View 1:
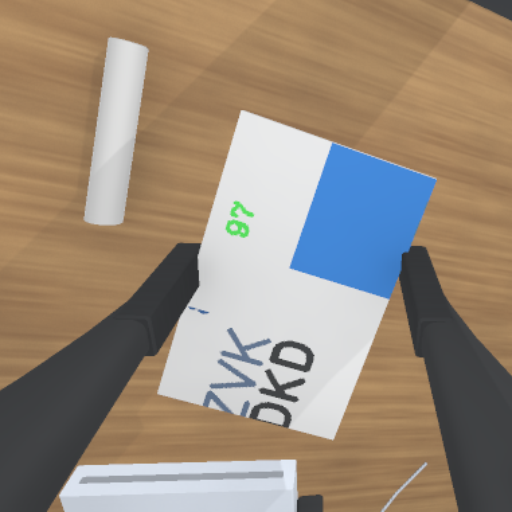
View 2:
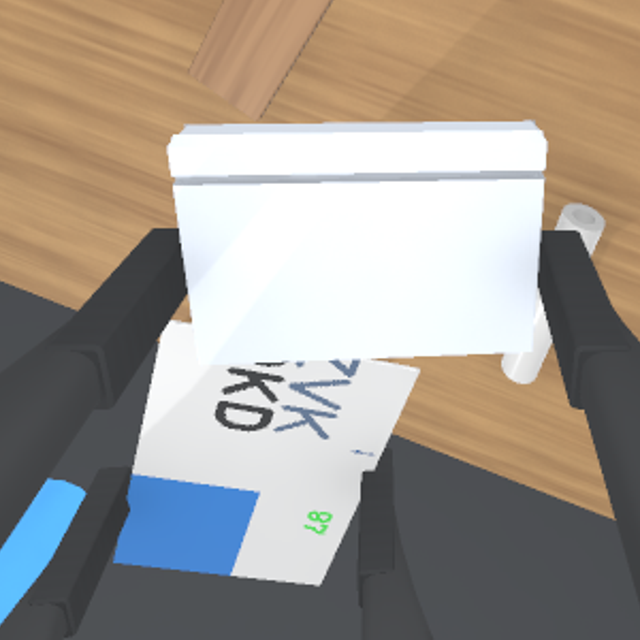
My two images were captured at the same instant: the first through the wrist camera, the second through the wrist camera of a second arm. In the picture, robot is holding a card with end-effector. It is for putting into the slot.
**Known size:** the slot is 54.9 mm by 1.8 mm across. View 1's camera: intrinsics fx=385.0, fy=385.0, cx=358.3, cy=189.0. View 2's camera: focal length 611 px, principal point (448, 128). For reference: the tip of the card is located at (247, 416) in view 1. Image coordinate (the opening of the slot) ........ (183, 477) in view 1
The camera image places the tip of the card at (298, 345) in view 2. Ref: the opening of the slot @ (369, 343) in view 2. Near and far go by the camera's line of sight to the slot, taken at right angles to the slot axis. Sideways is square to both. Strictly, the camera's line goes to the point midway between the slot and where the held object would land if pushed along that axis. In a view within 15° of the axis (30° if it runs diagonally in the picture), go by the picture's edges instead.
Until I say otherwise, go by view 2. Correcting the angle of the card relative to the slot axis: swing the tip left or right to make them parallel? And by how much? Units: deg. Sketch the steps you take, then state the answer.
Tip at (298, 345)
50 mm back along its center line: (248, 490)
If it were straight, that would be at (312, 520)
The difference has a component of 64.9 px left
At about 4.37 px/mm, that's 64.9 / 4.37 = 14.9 mm
Its tail end leans asin(14.9 / 50) = 17° that way, so its tip points right
Final answer: 17° left

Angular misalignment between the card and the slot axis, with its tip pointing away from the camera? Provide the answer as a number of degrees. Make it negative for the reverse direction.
-10

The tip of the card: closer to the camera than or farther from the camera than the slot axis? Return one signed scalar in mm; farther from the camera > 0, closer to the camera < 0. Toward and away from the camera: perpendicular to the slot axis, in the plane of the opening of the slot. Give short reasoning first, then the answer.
View 2: tip at (298, 345), slot at (369, 343)
View 1: tip at (247, 416), slot at (183, 477)
Let g be the gap along the axis, d the offset away from view 2's camera, and s the offset to the right in view 2
s ≈ -14.0 mm
In view 2 it looks -0.8 mm out along the axis: 0.79 g - 0.62 d - 0.04 s = -0.8
In view 1 it looks 7.1 mm out along the axis: 0.62 g + 0.63 d + 0.47 s = 7.1
Solving: g = 8.6 mm, d = 13.2 mm
Final answer: +13.2

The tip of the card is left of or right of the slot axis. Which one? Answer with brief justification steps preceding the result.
Tip at (298, 345), slot at (369, 343)
Gap along the axis ≈ 8.6 mm
Pushed straight in, it lands at (295, 310)
Its miss has a component of 72.2 px left
Scale that way ≈ 5.17 px/mm
Offset = 72.2 / 5.17 = 14.0 mm
Final answer: Left

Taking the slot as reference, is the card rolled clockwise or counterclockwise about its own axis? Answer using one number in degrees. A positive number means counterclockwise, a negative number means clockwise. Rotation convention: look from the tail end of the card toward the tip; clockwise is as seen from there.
-1
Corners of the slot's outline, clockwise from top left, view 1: (84, 476), (281, 471), (281, 477), (80, 483)
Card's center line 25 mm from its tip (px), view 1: (272, 345)
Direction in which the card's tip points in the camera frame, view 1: [-0.34, 0.93, 0.17]
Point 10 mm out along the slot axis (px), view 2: (371, 386)
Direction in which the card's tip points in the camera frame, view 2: [0.34, -0.85, -0.40]
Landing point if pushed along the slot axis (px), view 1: (249, 437)

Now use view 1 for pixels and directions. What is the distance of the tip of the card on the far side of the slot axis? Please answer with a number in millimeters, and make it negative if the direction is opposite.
+4.4

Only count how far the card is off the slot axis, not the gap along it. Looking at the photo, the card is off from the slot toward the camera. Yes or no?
No
